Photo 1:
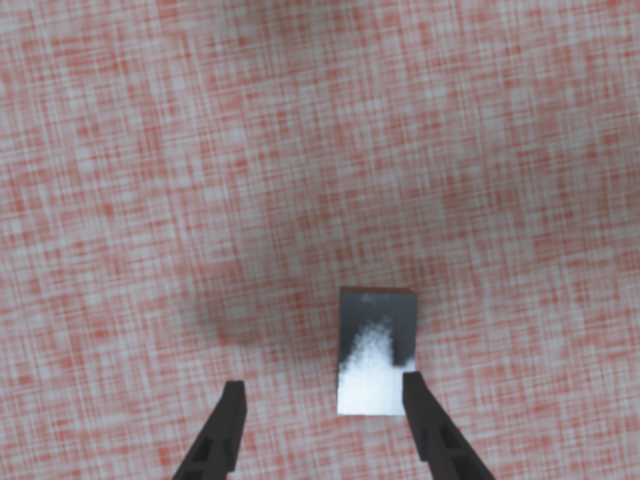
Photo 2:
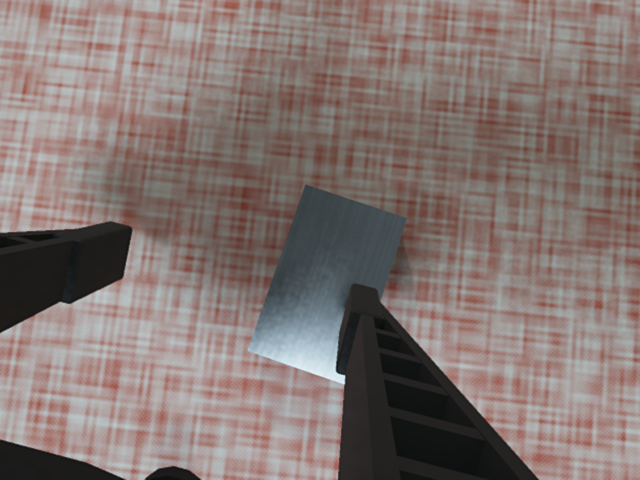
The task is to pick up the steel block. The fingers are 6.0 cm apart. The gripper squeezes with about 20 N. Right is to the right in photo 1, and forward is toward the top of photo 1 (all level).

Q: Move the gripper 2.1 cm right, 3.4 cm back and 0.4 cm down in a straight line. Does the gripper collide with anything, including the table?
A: No
